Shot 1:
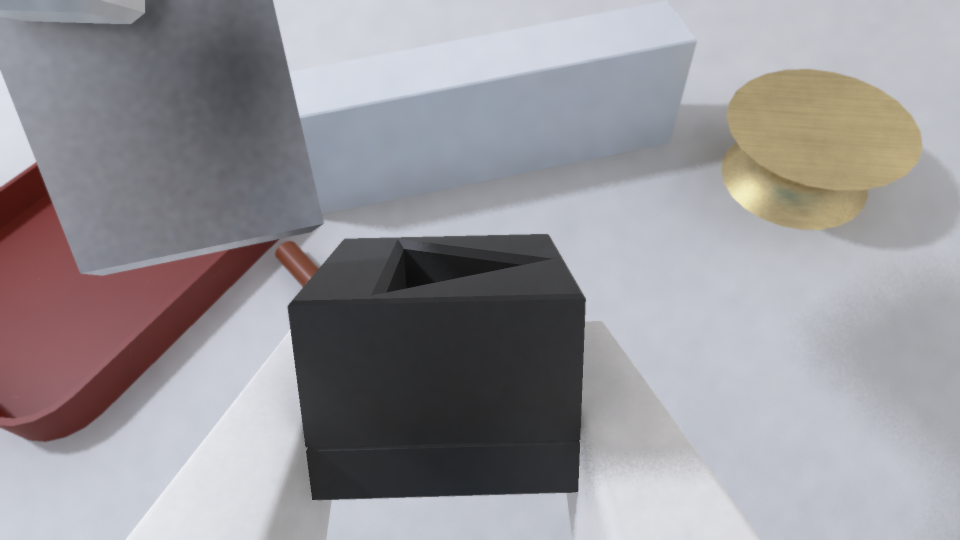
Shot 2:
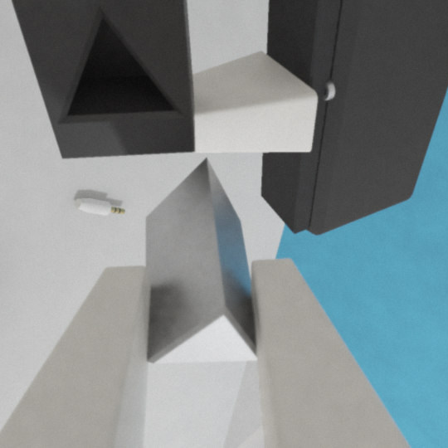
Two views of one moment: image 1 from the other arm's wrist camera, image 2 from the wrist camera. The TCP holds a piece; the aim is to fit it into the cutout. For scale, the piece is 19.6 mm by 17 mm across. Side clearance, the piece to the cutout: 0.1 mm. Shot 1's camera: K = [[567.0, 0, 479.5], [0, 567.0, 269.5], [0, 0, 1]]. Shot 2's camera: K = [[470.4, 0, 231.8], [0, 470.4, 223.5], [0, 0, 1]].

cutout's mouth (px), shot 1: (442, 261)
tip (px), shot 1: (216, 239)
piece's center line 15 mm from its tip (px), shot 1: (167, 75)
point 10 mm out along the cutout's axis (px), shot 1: (439, 178)
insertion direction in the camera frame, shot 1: [0.02, 0.95, 0.30]
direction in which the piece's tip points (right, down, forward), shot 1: [0.13, 0.93, 0.34]
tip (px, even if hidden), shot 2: (197, 197)
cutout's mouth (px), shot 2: (115, 87)
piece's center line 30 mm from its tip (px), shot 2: (211, 337)
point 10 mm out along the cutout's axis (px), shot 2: (108, 117)
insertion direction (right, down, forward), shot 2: [-0.07, -0.69, 0.72]
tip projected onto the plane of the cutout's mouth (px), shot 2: (197, 177)
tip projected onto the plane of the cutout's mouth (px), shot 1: (226, 303)

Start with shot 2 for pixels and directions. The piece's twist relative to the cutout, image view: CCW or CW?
CW

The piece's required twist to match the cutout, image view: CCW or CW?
CCW

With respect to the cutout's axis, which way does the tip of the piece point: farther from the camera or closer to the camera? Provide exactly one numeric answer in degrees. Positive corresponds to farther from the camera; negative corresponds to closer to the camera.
-6

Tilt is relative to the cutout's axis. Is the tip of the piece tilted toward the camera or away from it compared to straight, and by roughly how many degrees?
Toward the camera, 6°

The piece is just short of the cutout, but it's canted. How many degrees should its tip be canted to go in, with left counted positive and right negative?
-4°

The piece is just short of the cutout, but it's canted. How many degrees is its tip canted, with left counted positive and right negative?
+4°

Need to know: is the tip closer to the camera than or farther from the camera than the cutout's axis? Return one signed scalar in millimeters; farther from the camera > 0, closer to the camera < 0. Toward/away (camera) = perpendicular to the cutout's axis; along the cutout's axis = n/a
18.2

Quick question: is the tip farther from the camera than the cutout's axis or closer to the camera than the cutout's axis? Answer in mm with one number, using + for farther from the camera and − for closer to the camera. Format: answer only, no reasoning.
18.2
